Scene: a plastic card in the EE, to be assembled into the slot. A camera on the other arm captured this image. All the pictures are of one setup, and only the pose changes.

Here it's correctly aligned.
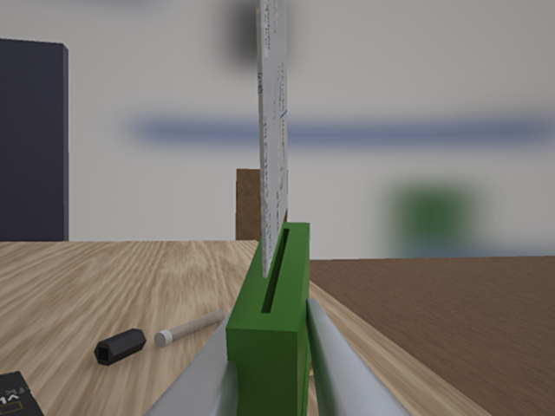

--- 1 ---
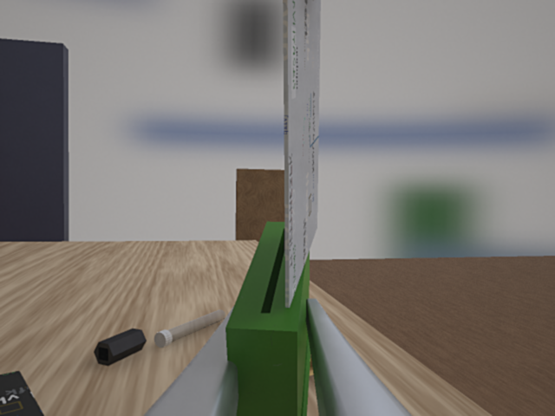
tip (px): [304, 260]
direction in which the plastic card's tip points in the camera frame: [0.01, 0.95, 0.30]
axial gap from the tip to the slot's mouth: 0.0001 m

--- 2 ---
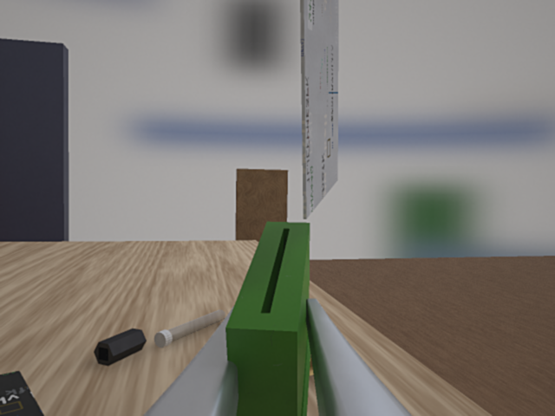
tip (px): [323, 196]
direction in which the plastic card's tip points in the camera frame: [0.03, 0.97, 0.24]
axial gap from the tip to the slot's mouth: 0.0141 m

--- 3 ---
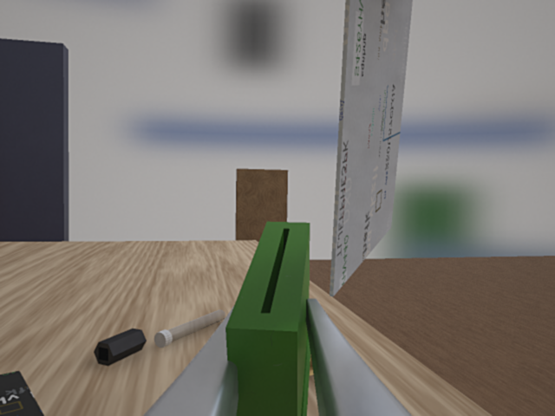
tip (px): [365, 256]
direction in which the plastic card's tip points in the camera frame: [-0.01, 0.96, 0.29]
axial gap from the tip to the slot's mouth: 0.0022 m

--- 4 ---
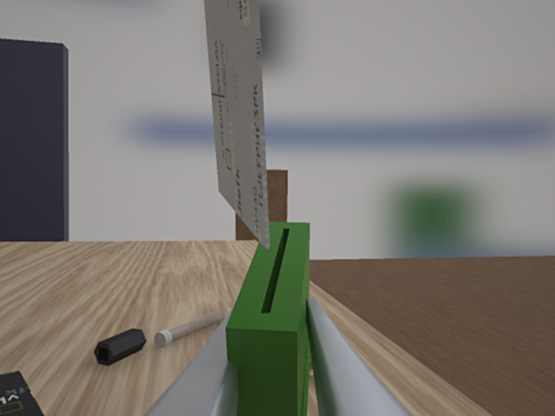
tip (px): [239, 215]
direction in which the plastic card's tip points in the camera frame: [0.04, 0.95, 0.30]
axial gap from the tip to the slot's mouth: 0.0142 m

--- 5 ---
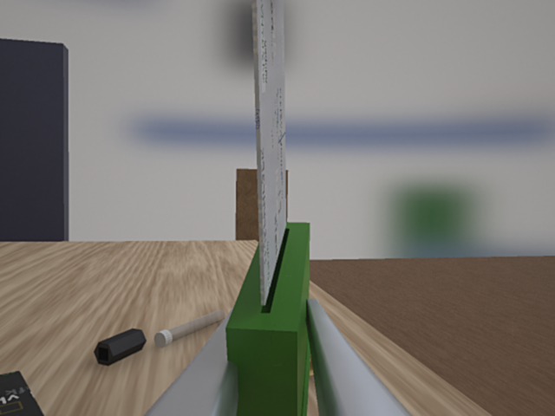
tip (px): [276, 257]
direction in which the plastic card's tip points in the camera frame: [0.02, 0.95, 0.30]
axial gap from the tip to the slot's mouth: 0.0015 m

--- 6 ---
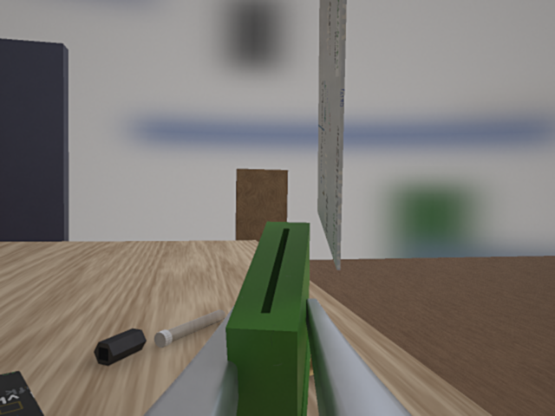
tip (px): [326, 235]
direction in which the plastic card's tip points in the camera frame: [0.01, 0.97, 0.26]
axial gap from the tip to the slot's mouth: 0.0033 m

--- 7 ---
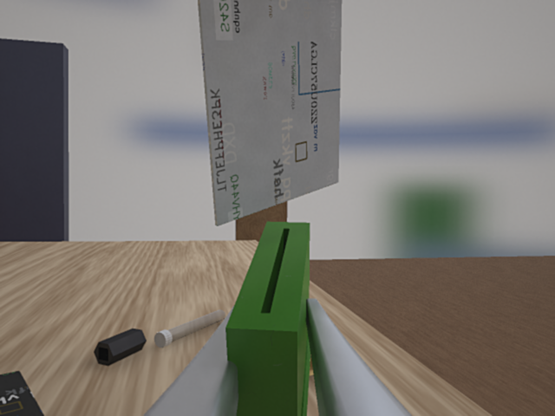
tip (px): [284, 201]
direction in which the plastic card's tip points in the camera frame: [0.03, 0.94, 0.33]
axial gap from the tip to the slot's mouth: 0.0135 m
